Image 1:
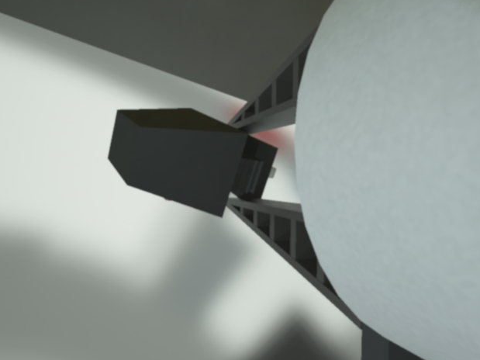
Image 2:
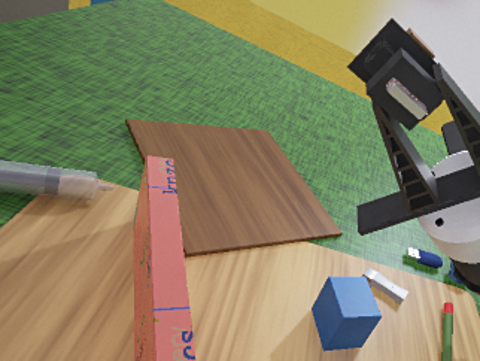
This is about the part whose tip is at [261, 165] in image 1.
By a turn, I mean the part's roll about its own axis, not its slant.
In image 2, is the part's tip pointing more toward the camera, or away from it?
toward
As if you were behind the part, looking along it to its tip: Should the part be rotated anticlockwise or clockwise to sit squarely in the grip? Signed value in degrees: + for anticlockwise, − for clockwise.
20.7
